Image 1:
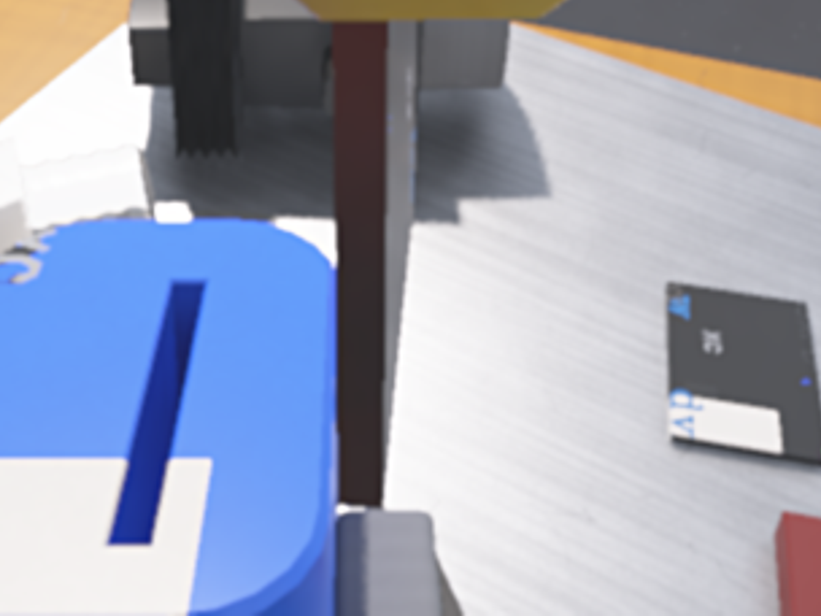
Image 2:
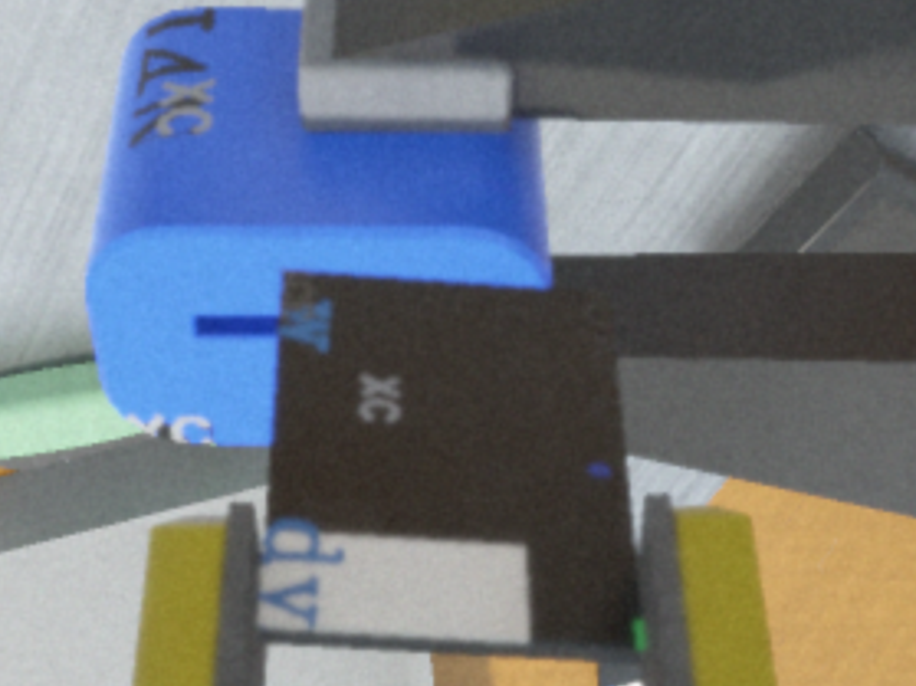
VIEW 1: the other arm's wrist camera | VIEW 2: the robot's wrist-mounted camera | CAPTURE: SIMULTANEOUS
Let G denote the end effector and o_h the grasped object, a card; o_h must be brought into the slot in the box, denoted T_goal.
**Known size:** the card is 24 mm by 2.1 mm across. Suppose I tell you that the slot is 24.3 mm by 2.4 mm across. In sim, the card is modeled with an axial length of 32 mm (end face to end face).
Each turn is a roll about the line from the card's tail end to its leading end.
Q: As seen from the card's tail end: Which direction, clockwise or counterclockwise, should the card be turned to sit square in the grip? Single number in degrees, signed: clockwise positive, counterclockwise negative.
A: -7.3

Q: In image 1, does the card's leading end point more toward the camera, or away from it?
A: away

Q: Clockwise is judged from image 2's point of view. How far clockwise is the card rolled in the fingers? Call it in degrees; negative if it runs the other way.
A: 7.3
